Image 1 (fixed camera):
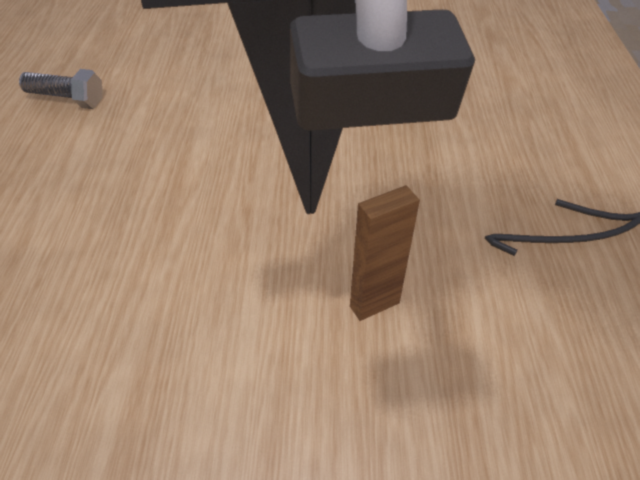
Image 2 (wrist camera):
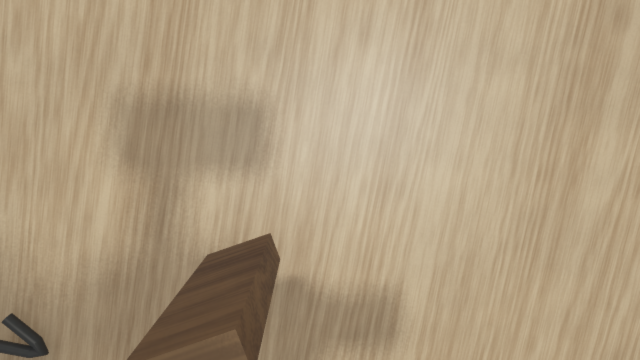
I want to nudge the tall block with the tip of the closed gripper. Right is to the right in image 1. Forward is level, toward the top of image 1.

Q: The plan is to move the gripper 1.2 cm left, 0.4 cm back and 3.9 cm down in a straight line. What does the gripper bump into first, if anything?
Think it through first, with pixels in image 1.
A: Path of the gripper's tip: (310, 211) to (290, 261)
Height above the table: 9.8 cm to 5.9 cm
Nothing is in the way.
Answer: Nothing
